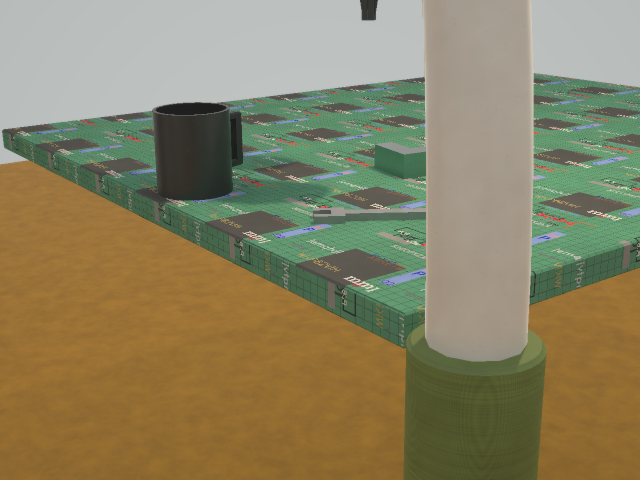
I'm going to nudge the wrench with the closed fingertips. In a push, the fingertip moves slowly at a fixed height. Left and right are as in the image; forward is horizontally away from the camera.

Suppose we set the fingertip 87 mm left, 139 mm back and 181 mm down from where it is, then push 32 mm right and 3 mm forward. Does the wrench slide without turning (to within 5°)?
Yes.
